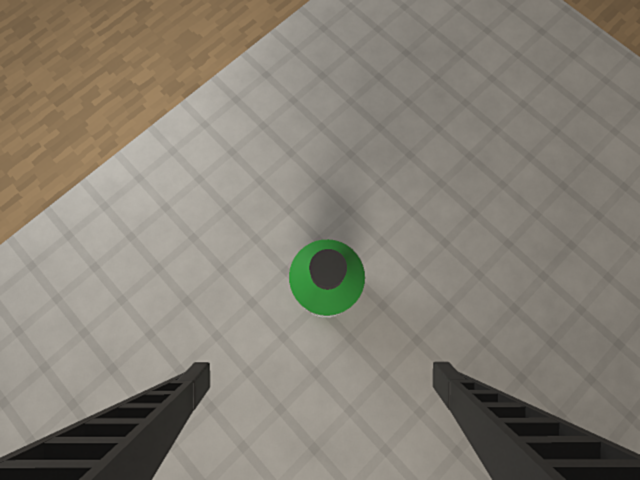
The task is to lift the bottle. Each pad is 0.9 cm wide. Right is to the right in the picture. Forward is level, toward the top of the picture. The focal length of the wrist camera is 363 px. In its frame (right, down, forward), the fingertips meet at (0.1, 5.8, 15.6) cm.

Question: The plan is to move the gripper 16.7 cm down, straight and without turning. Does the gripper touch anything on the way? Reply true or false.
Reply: false
